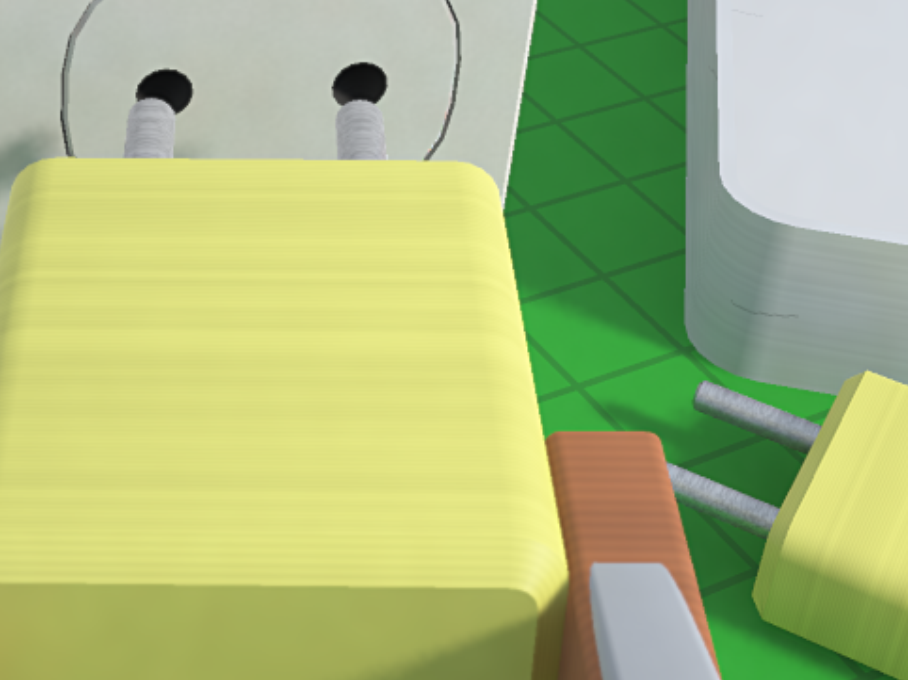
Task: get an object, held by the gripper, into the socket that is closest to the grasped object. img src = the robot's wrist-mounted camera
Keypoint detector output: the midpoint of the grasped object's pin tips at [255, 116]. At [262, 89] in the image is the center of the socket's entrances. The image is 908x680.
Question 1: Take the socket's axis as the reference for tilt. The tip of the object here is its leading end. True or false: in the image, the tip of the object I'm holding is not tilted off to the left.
True

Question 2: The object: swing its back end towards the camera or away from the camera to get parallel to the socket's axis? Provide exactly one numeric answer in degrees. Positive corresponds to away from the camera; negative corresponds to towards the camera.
4

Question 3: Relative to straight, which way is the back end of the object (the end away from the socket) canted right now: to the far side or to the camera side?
Camera side

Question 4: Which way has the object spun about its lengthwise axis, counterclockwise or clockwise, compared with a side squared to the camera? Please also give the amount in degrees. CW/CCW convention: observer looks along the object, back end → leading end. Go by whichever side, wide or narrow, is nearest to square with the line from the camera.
0°

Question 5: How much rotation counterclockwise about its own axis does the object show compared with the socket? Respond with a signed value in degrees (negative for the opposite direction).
3

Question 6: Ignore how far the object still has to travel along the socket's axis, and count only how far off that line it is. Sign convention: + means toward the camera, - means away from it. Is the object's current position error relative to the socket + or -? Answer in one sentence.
The error is +.

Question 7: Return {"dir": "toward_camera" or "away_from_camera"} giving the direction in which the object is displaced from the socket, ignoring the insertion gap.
{"dir": "toward_camera"}

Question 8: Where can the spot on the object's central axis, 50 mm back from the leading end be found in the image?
[252, 495]

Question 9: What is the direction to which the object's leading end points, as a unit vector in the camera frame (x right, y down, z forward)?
[0.01, -0.50, 0.87]

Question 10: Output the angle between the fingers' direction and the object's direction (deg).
0°

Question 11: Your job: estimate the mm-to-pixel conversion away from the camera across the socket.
8.6

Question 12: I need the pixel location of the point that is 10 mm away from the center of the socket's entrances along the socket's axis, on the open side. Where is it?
[282, 148]

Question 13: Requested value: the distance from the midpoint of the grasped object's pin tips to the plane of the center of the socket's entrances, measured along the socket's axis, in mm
7.4 mm

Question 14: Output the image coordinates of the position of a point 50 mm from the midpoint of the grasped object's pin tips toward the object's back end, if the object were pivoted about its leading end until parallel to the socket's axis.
[376, 504]

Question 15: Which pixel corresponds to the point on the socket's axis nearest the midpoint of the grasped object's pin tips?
[276, 132]

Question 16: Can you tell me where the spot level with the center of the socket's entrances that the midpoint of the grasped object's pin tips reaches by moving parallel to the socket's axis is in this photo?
[242, 73]
